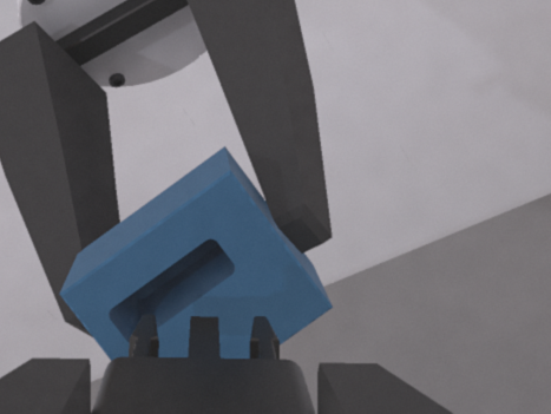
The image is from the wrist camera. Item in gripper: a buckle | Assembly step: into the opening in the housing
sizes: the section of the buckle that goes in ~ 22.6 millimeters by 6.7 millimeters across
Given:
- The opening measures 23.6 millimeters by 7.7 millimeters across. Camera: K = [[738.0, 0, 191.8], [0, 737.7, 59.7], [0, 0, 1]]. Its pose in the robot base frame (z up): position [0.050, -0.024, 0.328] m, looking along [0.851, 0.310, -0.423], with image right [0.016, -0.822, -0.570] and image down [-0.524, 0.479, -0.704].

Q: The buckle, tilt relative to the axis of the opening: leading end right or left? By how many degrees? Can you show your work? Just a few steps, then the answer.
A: Leading end at x=204, y=336
20 mm back along its center line: x=203, y=391
If it were straight, that would be at x=206, y=402
The difference has a component of 3.1 px left
At about 7.4 px/mm, that's 3.1 / 7.4 = 0.4 mm
Its tail end leans asin(0.4 / 20) = 1° that way, so its leading end points right
So: right, 1°

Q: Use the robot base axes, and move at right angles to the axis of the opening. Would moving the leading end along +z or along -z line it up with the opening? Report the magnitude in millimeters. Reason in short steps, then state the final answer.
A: Move right ≈ -5.6 mm, along [0.01, -0.81, -0.58]
Move farther from the camera ≈ -2.8 mm, along [-0.46, 0.51, -0.73]
z: -5.6 × -0.58 + -2.8 × -0.73 = 5.3 mm
So: +z, 5.3 mm

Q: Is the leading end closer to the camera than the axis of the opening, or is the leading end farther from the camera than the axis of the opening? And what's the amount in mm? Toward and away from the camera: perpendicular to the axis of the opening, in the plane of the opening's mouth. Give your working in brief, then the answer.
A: Leading end at x=204, y=336, opening at x=171, y=291
Gap along the axis ≈ 11.2 mm
Pushed straight in, it lands at x=203, y=307
Its miss has a component of 15.6 px farther from the camera
Scale that way ≈ 5.49 px/mm
Offset = 15.6 / 5.49 = 2.8 mm
So: farther, 2.8 mm

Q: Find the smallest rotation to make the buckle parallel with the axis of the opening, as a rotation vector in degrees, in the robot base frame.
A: [1, -4, -2]

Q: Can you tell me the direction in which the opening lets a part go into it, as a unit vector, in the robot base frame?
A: [0.89, 0.27, -0.37]

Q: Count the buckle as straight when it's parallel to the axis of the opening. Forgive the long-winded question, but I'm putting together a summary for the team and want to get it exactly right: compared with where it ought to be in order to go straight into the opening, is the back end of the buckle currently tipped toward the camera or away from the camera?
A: Toward

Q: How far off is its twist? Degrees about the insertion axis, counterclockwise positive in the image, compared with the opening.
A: -37

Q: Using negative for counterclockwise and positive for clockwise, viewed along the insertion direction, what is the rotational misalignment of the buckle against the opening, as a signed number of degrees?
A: +37°

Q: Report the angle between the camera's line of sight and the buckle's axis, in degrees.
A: 20°

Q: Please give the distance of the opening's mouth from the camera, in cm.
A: 13.7 cm

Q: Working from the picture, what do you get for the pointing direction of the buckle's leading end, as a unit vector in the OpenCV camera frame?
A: [0.02, 0.00, 1.00]

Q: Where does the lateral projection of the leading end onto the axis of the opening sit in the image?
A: x=169, y=318
